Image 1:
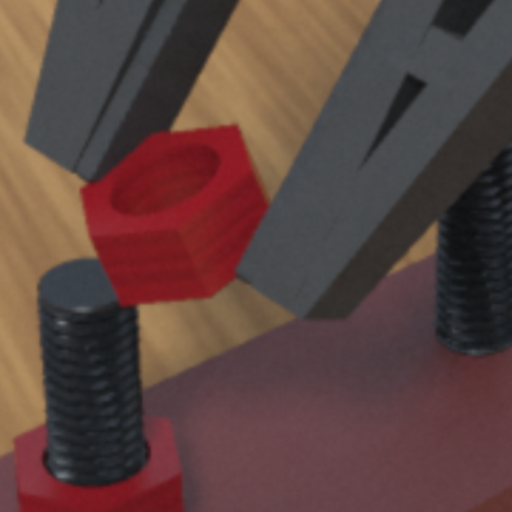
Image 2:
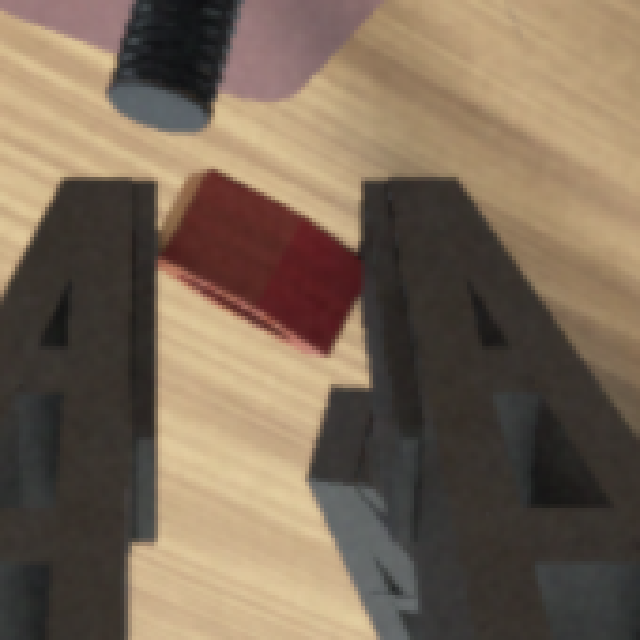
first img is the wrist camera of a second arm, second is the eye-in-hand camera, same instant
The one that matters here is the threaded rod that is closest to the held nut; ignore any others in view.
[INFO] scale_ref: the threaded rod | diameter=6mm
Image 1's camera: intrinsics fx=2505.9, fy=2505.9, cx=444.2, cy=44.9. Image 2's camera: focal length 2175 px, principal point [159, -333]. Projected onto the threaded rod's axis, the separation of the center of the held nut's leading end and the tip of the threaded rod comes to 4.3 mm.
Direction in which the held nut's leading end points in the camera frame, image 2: [0.49, -0.82, 0.30]
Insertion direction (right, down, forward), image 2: [0.26, -0.79, 0.55]

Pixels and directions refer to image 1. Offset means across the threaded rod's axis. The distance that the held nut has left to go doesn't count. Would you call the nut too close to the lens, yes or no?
Yes

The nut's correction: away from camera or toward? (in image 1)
Away from the camera.
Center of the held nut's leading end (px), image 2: [281, 215]
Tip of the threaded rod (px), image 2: [157, 110]
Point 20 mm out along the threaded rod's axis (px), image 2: [50, 490]
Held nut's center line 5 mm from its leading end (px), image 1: [165, 180]
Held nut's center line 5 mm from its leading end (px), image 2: [234, 305]
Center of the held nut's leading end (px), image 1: [197, 251]
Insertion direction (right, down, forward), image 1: [-0.02, 0.89, 0.45]
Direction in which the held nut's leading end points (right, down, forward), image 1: [0.32, 0.82, 0.47]
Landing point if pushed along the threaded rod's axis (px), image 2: [299, 139]
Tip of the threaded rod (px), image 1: [86, 282]
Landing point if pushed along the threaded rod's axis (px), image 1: [199, 315]
